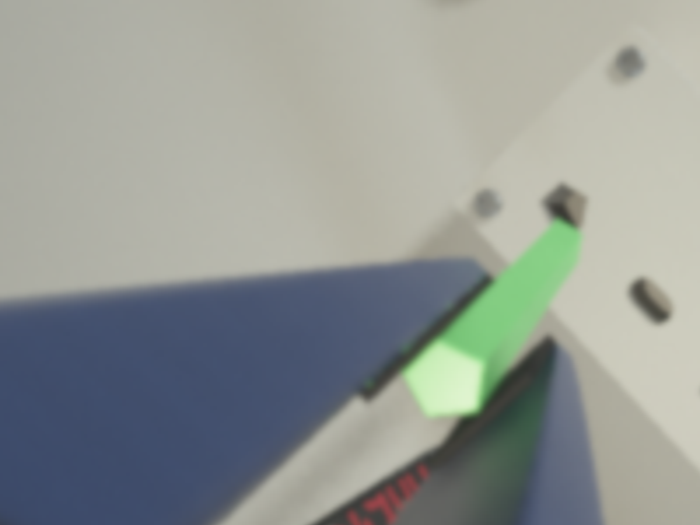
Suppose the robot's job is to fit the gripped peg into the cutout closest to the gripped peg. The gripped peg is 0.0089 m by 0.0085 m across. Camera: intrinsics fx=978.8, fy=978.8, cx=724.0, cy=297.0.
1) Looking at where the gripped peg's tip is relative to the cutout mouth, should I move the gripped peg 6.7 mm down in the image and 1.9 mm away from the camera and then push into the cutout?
Not yet. That move goes the wrong way. Swing the gripped peg's tail end 7.8° up in the image and 6.2° away from the camera, pivoting on its leading end. Move the gripped peg 6.7 mm up in the image and 1.9 mm away from the camera. Then push it straight in.
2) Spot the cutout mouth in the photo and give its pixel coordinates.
(564, 208)
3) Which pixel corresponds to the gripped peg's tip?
(561, 243)
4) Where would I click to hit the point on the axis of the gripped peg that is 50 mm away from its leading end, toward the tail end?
(508, 306)
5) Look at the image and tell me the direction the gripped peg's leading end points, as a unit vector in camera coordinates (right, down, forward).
[-0.02, -0.23, 0.97]
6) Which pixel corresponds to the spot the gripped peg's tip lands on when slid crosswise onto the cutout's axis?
(546, 209)
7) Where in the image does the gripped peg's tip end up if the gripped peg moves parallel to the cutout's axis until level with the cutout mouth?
(578, 240)
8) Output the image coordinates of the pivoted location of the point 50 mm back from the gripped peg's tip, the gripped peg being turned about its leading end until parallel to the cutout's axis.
(462, 262)
